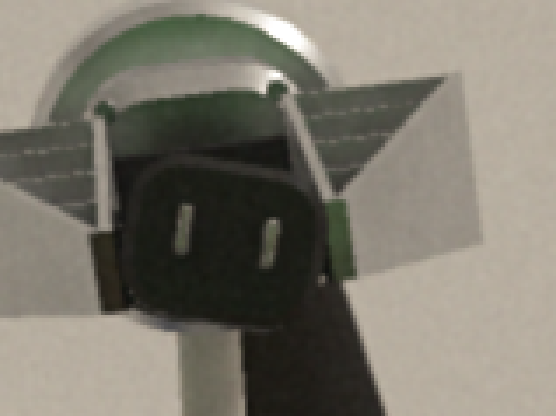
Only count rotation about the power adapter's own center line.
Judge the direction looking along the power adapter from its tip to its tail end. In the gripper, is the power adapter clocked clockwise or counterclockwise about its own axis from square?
Clockwise

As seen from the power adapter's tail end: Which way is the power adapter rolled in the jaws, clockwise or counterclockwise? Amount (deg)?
Counterclockwise, 18°
